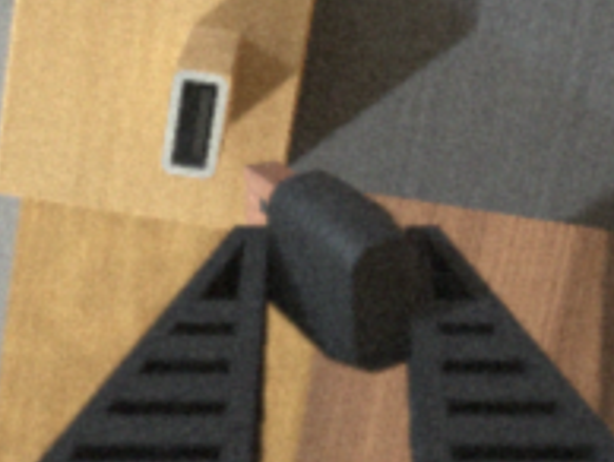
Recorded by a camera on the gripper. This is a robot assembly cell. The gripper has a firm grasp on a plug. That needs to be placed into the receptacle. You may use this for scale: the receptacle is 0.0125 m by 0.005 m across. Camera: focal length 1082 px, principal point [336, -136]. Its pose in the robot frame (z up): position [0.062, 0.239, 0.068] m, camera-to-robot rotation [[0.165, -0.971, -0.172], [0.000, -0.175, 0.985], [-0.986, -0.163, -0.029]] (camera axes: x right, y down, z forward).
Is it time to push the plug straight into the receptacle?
No. Tilt the plug's back end 25.8 degrees left and 13.9 degrees away from the camera, pivoting on its tip. Twist it 9.5 degrees clockwise, as seen from its back end. Shift the plug 10.8 mm left and 5.3 mm towards the camera. Then push it straight in.
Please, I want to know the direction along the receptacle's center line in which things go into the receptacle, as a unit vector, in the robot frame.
[0.00, 1.00, 0.00]
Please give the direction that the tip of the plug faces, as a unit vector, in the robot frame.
[-0.19, 0.87, 0.45]
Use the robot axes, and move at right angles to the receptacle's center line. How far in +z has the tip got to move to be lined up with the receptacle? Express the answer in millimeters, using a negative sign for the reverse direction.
10.4
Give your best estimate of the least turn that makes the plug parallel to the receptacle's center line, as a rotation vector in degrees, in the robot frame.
[-27, 0, -11]
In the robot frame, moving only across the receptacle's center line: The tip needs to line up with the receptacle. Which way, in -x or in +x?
+x
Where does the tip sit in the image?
[261, 208]
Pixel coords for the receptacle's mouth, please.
[194, 124]
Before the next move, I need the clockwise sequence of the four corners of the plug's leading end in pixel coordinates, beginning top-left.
[243, 165], [275, 158], [278, 251], [246, 258]
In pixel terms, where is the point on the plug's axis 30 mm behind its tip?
[382, 302]
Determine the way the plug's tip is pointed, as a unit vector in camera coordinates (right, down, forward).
[-0.47, -0.04, 0.88]
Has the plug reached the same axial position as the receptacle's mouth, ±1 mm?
No
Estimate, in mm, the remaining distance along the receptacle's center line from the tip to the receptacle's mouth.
8.4 mm
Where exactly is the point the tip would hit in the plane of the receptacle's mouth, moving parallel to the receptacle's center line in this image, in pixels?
[265, 177]
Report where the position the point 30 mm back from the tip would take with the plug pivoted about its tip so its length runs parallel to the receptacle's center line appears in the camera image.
[240, 356]
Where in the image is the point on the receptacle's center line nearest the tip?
[185, 152]
